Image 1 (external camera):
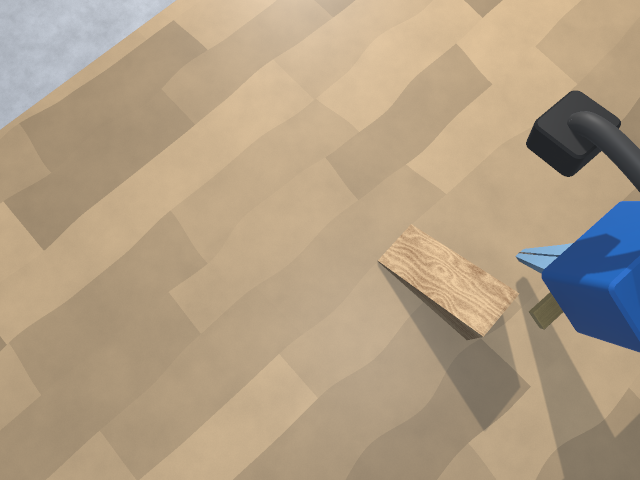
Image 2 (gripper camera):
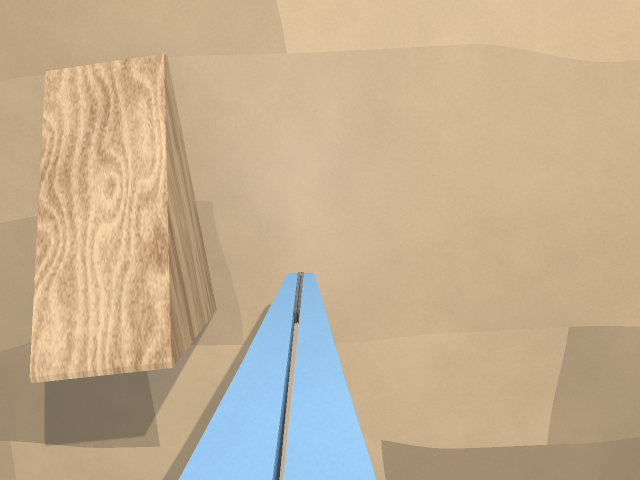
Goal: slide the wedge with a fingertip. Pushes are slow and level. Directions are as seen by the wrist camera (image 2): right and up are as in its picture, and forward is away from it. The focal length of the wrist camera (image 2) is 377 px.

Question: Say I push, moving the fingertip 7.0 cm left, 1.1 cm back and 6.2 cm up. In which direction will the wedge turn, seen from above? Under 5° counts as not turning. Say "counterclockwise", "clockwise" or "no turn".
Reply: counterclockwise

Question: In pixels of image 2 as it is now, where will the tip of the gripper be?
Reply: (98, 102)

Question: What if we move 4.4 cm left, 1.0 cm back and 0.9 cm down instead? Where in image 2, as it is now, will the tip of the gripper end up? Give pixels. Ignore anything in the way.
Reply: (174, 307)

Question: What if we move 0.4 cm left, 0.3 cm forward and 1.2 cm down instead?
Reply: (290, 306)
